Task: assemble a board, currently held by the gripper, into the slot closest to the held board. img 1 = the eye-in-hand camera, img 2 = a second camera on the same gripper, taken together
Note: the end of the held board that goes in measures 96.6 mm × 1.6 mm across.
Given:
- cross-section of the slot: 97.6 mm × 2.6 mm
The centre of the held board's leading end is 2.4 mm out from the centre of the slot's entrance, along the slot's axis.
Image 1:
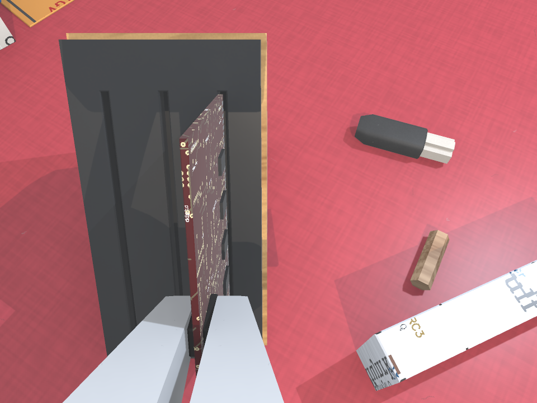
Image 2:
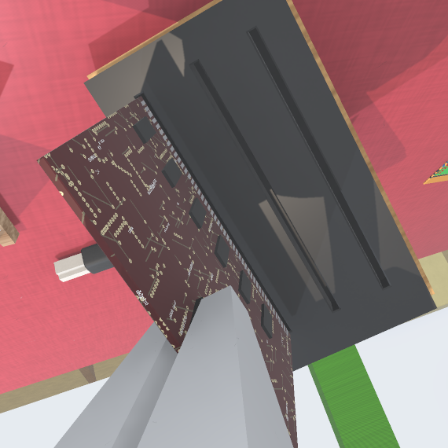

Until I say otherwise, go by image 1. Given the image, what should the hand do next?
It's lined up and straight, so push it straight in.
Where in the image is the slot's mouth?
(226, 226)
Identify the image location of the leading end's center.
(225, 229)
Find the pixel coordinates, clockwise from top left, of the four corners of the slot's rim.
(218, 96), (226, 96), (233, 333), (227, 333)
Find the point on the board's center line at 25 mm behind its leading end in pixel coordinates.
(218, 261)
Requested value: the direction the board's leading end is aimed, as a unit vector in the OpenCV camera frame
[0.00, -0.35, 0.94]
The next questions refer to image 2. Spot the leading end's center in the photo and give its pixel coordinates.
(220, 226)
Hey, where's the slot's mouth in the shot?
(220, 224)
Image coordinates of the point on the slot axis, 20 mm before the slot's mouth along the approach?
(214, 251)
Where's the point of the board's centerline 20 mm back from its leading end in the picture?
(214, 254)
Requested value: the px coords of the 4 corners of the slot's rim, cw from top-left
(138, 101), (145, 97), (289, 327), (282, 330)
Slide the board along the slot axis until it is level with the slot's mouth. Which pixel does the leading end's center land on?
(221, 224)
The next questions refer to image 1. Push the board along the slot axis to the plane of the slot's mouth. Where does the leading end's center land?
(225, 226)
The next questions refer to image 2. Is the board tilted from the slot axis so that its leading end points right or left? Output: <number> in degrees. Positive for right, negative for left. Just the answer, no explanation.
0
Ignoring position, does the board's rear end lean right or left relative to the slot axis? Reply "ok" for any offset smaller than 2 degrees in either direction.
ok
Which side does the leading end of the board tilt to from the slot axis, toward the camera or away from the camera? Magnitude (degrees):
0 degrees
